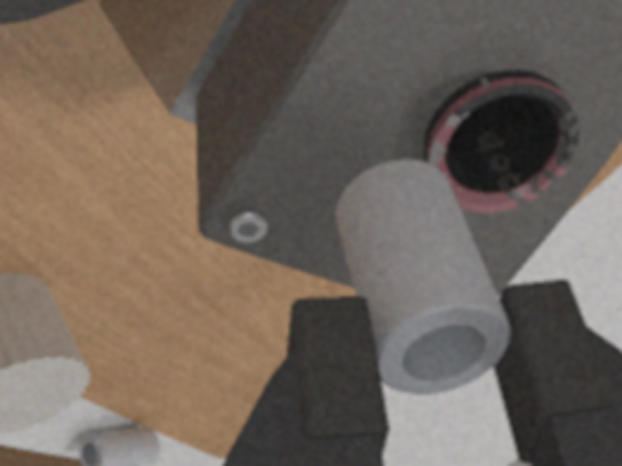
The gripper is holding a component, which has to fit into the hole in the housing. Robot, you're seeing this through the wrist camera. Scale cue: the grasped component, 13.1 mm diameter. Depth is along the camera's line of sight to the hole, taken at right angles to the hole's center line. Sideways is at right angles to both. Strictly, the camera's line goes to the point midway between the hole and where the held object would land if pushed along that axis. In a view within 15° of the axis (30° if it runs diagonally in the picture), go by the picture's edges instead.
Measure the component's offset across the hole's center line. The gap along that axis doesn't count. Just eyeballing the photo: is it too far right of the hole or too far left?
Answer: It's too far left.
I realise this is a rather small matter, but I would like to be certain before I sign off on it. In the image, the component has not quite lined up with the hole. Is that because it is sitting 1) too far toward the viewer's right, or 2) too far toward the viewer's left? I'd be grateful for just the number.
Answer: 2
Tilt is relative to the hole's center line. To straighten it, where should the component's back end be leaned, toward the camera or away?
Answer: It should be leaned toward the camera.
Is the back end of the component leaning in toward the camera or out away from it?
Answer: away
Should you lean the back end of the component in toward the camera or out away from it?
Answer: toward
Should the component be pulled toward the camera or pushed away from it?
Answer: pushed
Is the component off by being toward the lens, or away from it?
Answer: Toward the lens, 6.9 mm.
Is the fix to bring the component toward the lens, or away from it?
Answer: Away from the lens, 6.9 mm.
